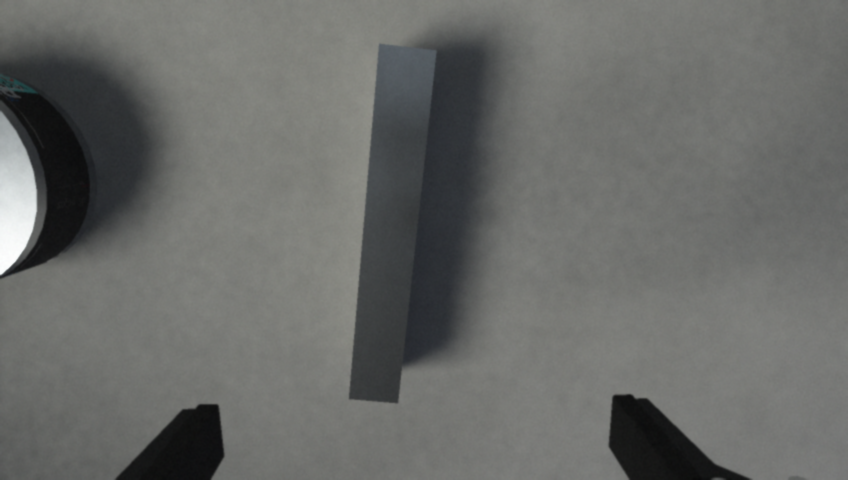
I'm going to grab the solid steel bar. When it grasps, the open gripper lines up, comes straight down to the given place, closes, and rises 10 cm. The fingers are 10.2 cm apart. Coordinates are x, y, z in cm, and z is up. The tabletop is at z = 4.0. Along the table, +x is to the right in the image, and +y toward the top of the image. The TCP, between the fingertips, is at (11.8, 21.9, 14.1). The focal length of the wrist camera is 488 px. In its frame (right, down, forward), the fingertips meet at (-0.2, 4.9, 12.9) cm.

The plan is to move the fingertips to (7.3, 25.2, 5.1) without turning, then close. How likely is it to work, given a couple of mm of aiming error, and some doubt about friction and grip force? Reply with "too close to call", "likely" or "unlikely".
likely

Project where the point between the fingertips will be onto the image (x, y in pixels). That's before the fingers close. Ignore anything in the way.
(309, 233)

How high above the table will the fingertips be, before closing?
1.1 cm

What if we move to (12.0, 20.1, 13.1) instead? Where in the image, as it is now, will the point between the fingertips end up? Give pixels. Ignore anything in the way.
(423, 461)

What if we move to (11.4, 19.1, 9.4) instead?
(405, 420)
